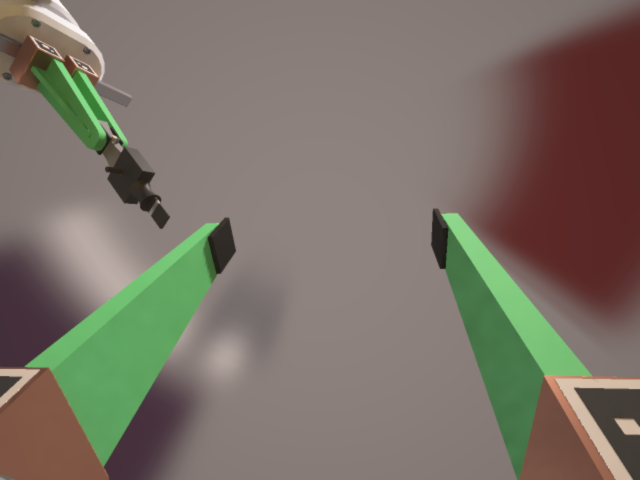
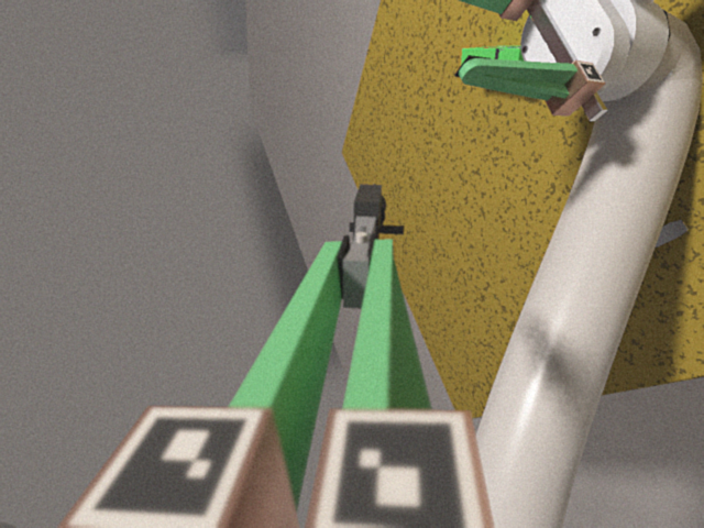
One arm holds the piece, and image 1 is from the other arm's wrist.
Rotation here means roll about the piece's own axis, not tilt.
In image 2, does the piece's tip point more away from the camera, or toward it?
Away
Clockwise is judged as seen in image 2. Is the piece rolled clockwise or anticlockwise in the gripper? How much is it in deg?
6° clockwise
